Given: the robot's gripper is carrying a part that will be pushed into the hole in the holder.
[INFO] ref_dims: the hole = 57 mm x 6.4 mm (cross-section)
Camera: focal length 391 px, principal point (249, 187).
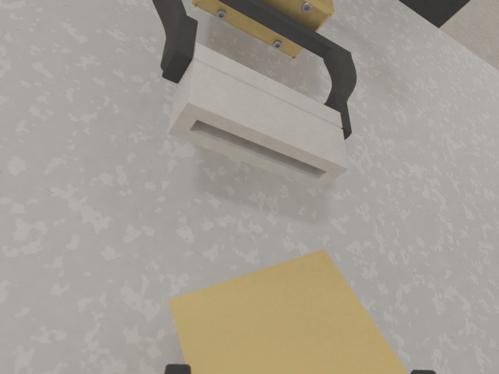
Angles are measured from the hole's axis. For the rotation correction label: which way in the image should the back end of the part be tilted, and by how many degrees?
Left, 22°

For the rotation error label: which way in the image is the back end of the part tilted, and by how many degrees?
Right, 22°

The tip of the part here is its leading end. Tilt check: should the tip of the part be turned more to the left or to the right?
right

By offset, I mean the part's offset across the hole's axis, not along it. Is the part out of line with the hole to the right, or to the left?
left

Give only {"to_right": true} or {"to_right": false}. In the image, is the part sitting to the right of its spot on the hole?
{"to_right": false}

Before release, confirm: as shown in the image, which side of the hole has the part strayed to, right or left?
Left

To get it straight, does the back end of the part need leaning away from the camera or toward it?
Away from the camera

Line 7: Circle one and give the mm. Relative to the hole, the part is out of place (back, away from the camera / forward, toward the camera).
Back, away from the camera, 15 mm

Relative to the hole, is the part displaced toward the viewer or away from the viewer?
Away from the viewer

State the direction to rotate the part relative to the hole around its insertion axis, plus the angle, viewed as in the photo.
clockwise, 28°
